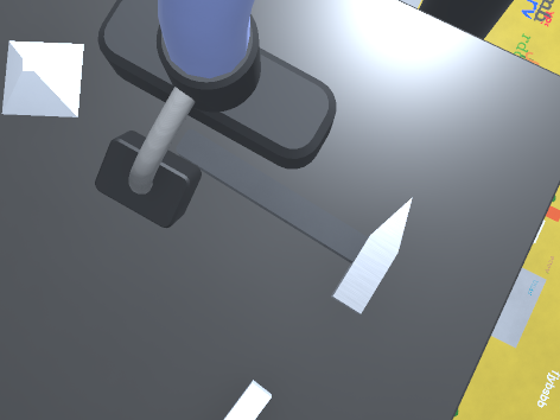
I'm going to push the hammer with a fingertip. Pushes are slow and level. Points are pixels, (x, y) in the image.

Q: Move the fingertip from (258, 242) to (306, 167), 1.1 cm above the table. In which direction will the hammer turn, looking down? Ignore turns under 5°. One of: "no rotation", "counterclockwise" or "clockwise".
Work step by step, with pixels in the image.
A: In the image, it goes mostly up.
The center of mass is at (361, 255).
The push's line passes left of the center of mass.
Pushing up, left of the center of mass, turns it clockwise.
Answer: clockwise
